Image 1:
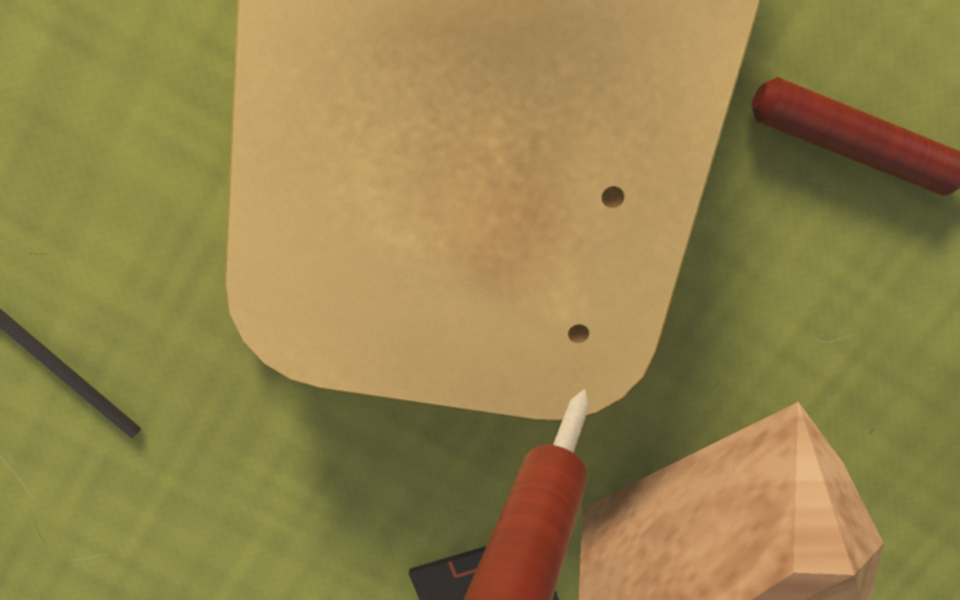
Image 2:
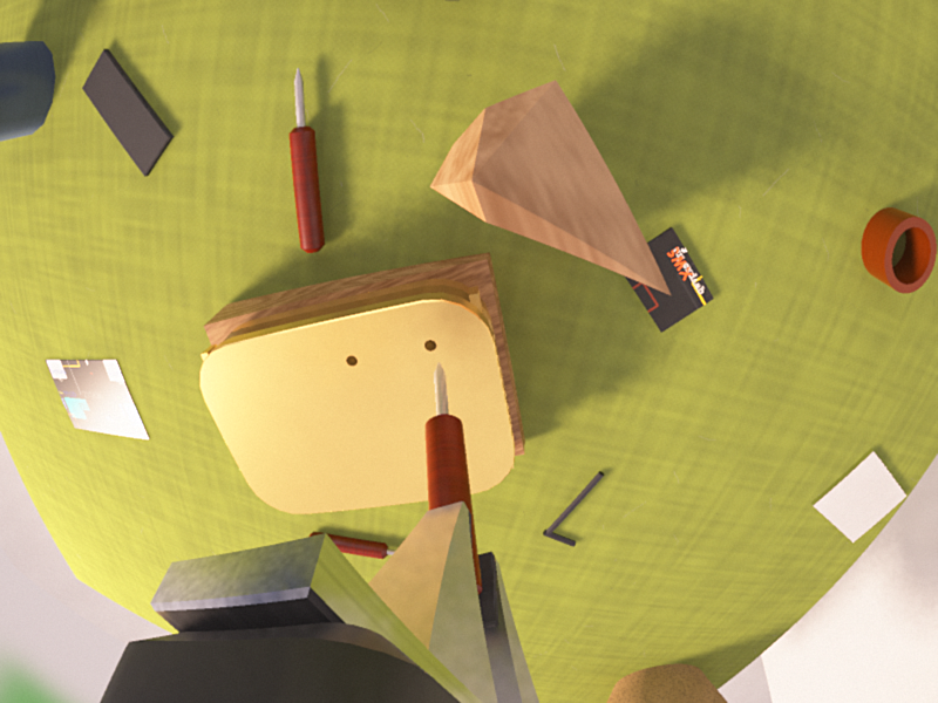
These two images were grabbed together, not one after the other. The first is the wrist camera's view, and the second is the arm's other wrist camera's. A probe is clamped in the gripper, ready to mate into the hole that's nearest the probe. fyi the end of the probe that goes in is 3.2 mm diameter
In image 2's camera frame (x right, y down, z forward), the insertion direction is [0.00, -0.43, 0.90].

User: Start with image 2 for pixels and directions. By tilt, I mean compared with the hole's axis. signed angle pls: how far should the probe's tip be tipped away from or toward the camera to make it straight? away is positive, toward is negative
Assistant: +15°
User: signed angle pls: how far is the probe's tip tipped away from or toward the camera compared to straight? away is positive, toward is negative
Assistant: -15°
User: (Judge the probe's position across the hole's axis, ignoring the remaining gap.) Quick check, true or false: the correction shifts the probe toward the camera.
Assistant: False
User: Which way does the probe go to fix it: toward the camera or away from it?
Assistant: Away from the camera, 1.5 mm.
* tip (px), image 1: [584, 390]
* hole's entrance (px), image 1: [578, 333]
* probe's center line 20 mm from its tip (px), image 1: [559, 458]
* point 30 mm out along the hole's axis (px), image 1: [599, 429]
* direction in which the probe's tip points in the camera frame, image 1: [0.28, -0.40, 0.87]
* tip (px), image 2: [439, 362]
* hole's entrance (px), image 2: [430, 345]
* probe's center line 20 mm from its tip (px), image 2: [443, 415]
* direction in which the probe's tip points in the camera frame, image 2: [-0.09, -0.66, 0.75]
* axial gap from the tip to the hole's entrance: 13.6 mm
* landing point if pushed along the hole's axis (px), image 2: [441, 342]
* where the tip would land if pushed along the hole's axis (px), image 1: [576, 350]
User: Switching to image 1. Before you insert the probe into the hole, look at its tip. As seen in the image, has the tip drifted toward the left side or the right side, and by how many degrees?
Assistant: The right side, 16 degrees
